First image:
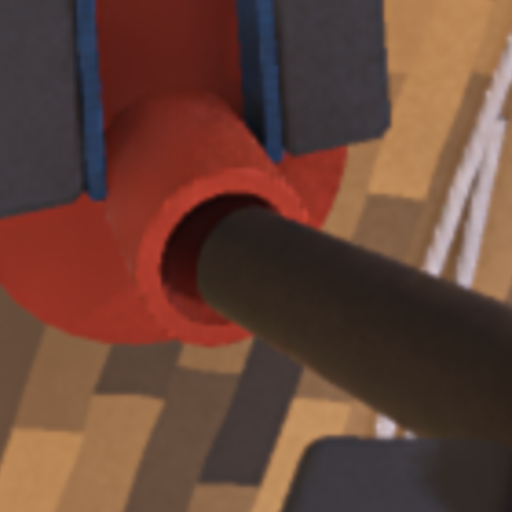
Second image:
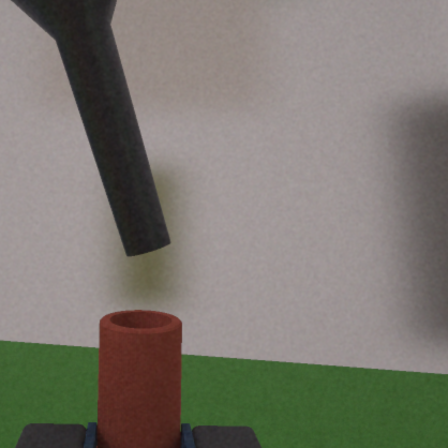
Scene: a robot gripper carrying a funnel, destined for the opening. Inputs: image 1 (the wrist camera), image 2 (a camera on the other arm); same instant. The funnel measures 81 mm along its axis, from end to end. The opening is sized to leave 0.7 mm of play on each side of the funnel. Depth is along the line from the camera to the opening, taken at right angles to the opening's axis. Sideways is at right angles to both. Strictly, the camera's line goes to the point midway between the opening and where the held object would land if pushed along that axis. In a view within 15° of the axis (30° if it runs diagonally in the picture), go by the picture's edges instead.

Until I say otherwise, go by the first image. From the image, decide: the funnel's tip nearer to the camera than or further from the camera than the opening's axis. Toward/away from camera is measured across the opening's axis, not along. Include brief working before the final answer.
The first image: tip at (244, 261), opening at (227, 258)
The second image: tip at (148, 249), opening at (140, 319)
Let g be the gap along the axis, d the offset away from the first image's camera, and s the offset to the right in the first image
s ≈ 1.2 mm
In the first image it looks 1.0 mm out along the axis: 0.39 g + 0.92 d - 0.01 s = 1.0
In the second image it looks 13.7 mm out along the axis: 0.97 g + 0.23 d - 0.11 s = 13.7
Solving: g = 15.6 mm, d = -5.5 mm
So: nearer
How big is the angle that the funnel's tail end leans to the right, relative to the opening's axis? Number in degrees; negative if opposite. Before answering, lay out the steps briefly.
Tip at (244, 261)
30 mm back along its center line: (439, 358)
If it were straight, that would be at (327, 400)
The difference has a component of 119.3 px to the right
At about 14.09 px/mm, that's 119.3 / 14.09 = 8.5 mm
Its tail end leans asin(8.5 / 30) = 16° that way, so its tip points to the left
So: 16
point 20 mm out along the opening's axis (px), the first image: (272, 336)
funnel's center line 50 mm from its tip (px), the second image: (77, 14)
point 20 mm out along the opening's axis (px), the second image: (142, 225)
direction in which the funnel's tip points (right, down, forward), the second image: [0.29, 0.96, -0.03]
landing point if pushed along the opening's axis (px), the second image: (147, 327)
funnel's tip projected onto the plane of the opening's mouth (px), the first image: (211, 206)
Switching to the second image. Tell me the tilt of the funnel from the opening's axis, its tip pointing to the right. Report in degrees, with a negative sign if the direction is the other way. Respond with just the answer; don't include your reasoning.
18
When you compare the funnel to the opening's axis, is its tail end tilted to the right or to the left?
left
